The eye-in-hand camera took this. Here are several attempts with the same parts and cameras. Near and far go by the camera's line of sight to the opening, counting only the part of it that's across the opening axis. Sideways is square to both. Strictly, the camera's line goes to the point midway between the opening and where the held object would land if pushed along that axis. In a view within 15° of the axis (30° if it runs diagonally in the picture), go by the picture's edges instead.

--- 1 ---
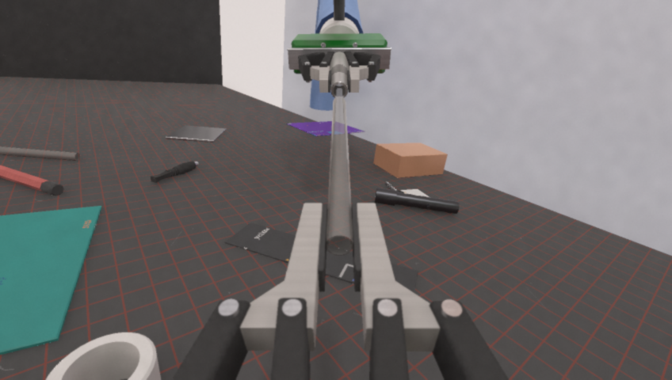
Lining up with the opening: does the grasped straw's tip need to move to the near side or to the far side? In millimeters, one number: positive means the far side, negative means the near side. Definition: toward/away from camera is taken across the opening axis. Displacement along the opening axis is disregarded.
0.0
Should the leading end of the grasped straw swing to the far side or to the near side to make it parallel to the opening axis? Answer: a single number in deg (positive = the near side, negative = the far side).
0
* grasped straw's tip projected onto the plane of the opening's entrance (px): [339, 90]
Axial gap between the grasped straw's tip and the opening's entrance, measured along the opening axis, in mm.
Can't tell exactly from this far: probably 9 to 35 mm. A closer look would settle it.

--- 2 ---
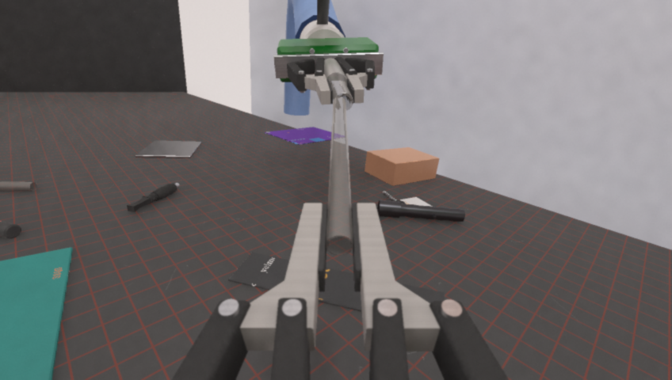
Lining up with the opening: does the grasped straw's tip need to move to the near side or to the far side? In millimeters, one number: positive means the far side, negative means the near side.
2.3
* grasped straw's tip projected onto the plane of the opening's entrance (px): [338, 100]
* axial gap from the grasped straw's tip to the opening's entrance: 4.0 mm

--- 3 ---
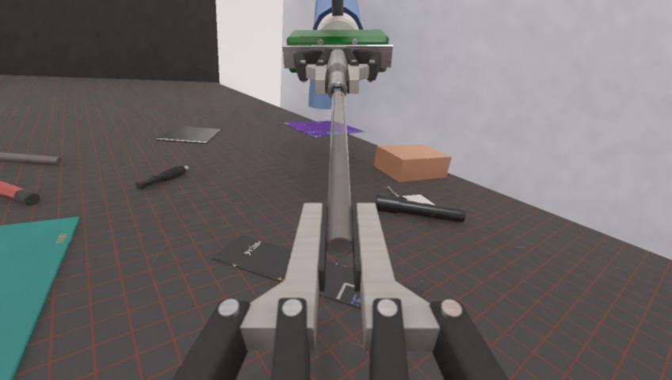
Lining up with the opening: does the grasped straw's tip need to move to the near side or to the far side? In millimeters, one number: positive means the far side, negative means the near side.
-1.3
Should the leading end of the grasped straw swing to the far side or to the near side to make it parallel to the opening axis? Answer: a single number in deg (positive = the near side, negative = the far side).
-1
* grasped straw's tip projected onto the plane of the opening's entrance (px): [338, 93]
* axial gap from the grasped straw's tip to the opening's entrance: 8.1 mm

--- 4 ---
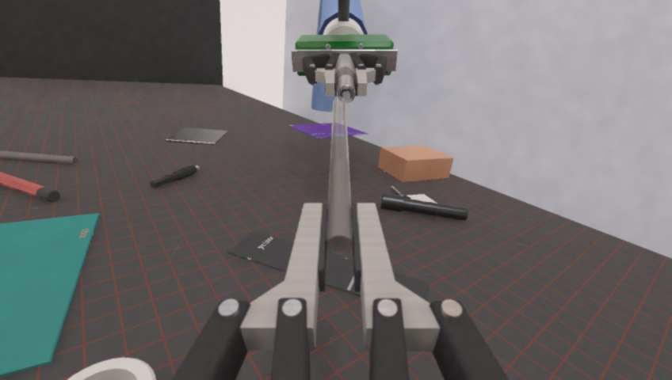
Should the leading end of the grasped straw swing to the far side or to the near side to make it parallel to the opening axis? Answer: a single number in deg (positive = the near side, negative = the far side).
0
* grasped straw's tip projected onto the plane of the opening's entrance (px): [339, 94]
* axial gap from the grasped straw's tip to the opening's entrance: 18.4 mm

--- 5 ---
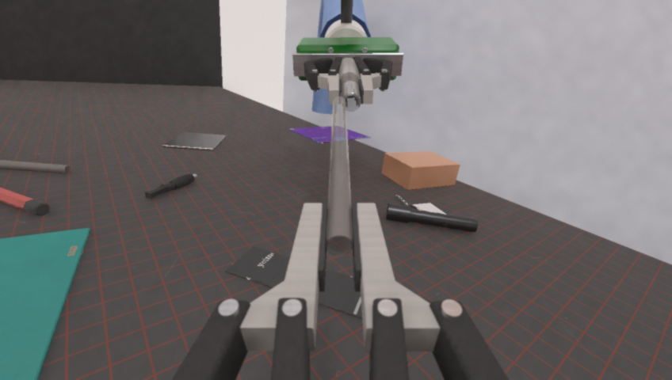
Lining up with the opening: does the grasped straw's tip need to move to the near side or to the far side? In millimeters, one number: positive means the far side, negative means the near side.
1.1
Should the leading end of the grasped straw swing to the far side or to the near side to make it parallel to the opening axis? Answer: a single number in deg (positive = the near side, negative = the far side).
0
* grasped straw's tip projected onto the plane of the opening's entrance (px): [339, 101]
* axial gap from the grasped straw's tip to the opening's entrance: 1.9 mm

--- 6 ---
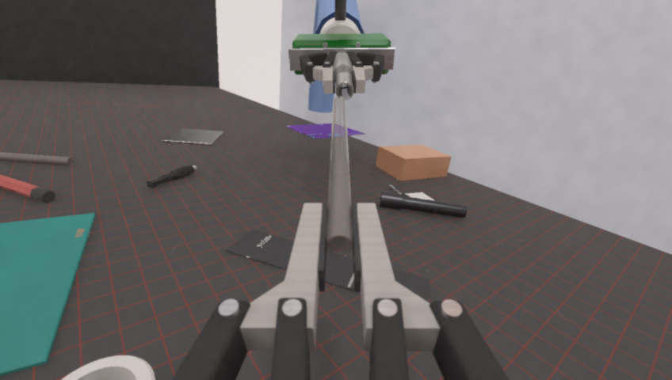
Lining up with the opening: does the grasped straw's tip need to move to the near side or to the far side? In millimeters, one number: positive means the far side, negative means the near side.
-2.1
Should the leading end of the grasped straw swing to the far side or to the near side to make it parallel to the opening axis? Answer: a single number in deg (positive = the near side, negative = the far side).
0
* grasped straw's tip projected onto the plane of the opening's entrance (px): [339, 94]
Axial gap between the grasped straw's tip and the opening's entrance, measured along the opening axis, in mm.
Can't tell exactly from this far: probably 0 to 25 mm. A closer look would settle it.

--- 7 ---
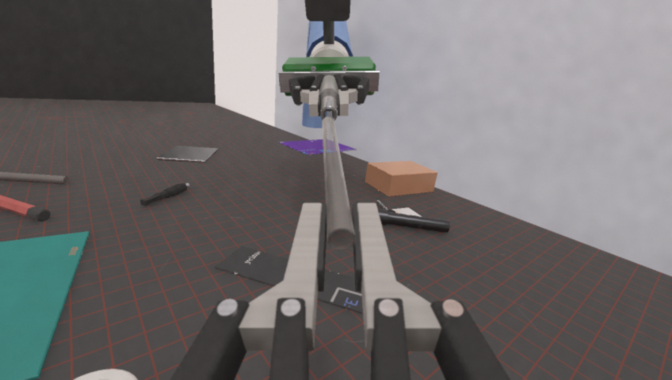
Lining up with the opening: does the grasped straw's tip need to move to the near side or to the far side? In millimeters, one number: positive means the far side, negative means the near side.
1.4
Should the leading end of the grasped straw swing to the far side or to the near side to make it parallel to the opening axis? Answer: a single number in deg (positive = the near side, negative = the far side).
4
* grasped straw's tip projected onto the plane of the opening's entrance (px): [328, 112]
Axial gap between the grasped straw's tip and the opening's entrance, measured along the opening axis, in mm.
Can't tell exactly from this far: probably 4 to 30 mm. A closer look would settle it.

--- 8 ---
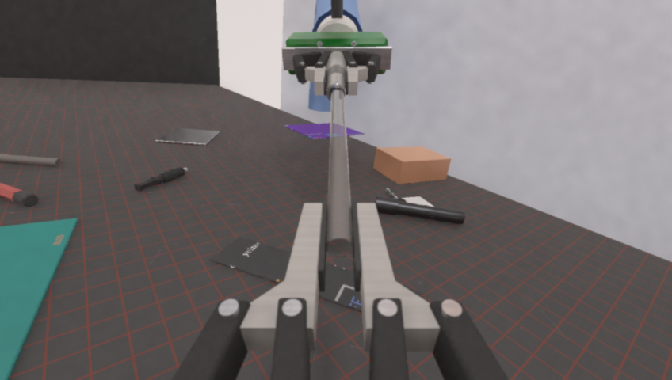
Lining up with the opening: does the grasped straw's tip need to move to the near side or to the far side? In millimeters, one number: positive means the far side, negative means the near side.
0.4
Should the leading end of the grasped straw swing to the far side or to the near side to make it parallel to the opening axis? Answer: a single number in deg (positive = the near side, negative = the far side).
-2
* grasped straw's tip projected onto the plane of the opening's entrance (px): [337, 92]
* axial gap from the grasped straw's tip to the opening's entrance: 7.6 mm
